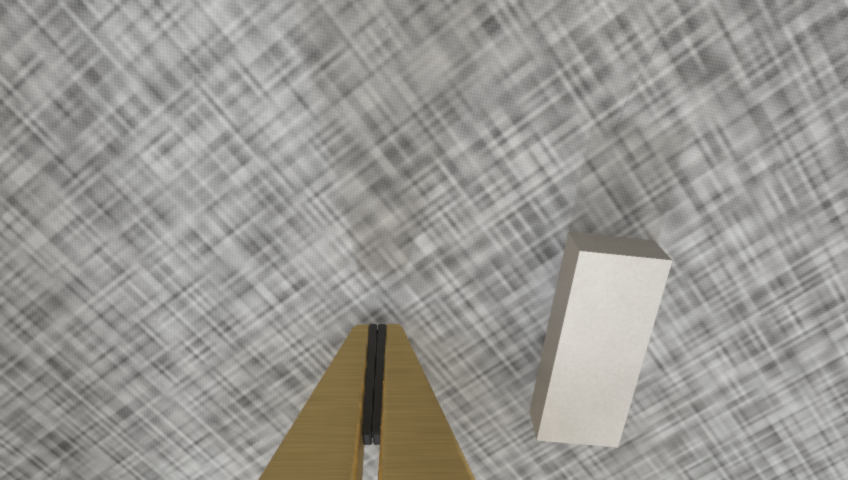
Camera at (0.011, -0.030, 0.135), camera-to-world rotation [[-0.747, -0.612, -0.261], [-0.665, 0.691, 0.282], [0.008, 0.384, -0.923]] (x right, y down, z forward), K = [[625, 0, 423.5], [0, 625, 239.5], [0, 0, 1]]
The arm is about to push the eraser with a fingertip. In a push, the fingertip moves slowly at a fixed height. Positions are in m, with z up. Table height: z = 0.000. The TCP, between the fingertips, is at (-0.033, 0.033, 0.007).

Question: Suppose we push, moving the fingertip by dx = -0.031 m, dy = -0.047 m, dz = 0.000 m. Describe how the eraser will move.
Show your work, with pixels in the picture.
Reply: The push goes from (378, 329) to (617, 274).
In the picture, it goes mostly right.
The center of mass is at (594, 343).
The push's line passes above the center of mass.
Pushing right, above the center of mass, turns it clockwise.
Answer: It slides, and turns clockwise by about 35° (seen from above).
